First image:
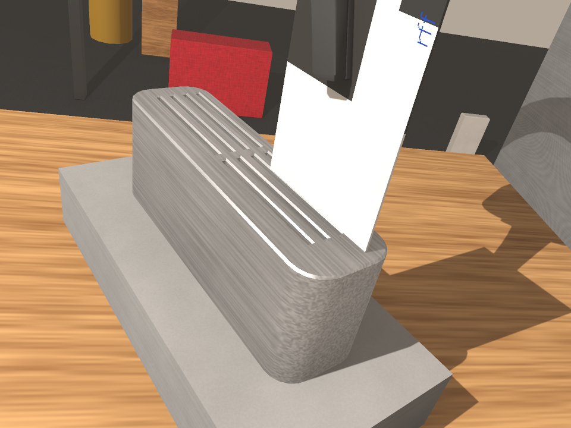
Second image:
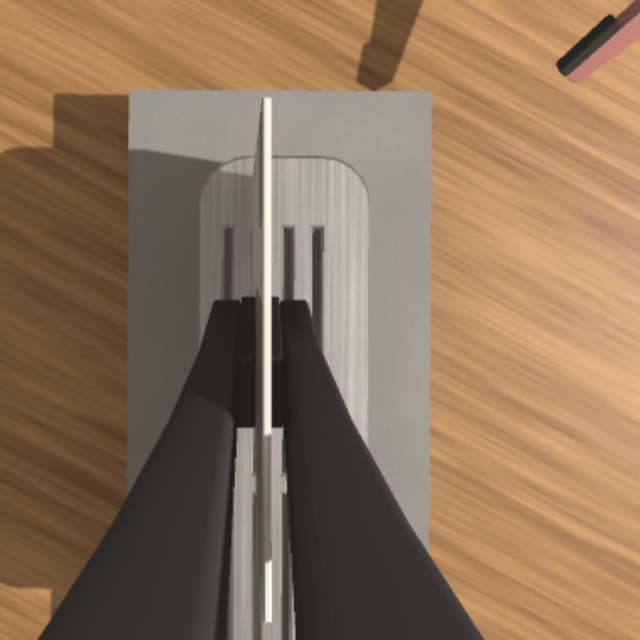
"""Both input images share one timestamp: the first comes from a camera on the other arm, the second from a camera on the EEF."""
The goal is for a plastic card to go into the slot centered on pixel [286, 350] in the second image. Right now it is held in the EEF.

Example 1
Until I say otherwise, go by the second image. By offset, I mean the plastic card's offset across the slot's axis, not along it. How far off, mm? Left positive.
7.3 mm
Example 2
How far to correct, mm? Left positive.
-7.3 mm
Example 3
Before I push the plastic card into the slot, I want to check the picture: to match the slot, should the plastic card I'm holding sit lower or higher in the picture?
lower
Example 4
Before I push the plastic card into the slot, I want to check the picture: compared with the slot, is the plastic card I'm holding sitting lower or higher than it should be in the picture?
higher
